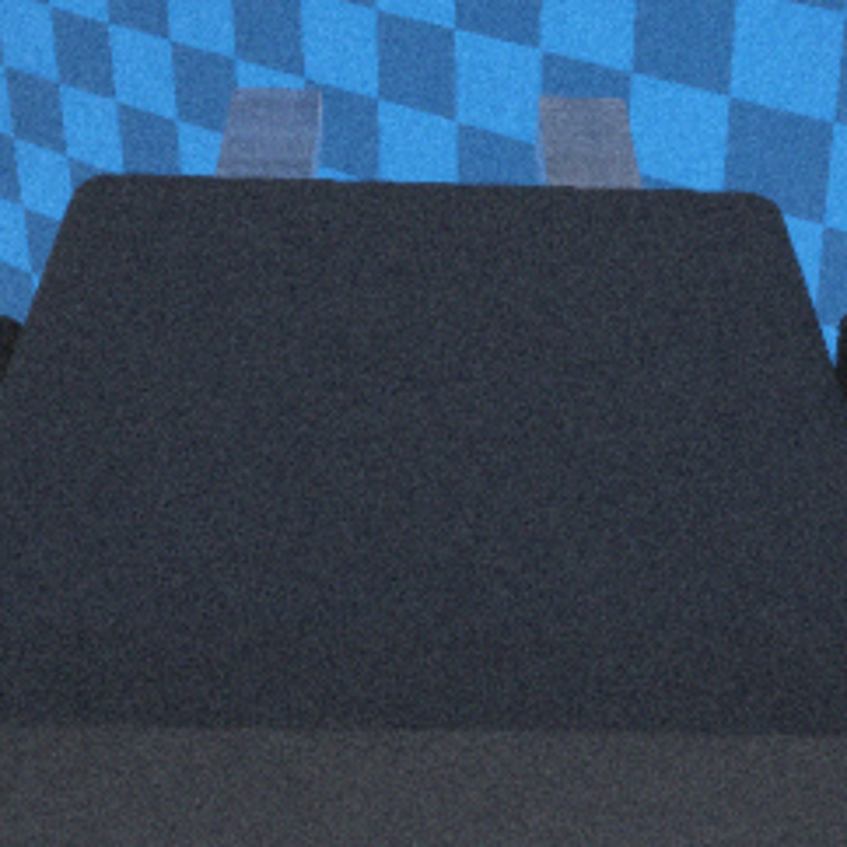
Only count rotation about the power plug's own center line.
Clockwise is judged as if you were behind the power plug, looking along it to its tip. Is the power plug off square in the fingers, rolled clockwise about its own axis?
Yes
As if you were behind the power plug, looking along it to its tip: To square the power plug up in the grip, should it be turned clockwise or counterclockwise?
Counterclockwise
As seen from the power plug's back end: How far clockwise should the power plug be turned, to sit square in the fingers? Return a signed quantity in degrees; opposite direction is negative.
-4
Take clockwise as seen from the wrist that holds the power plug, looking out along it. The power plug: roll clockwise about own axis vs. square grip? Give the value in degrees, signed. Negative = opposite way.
4
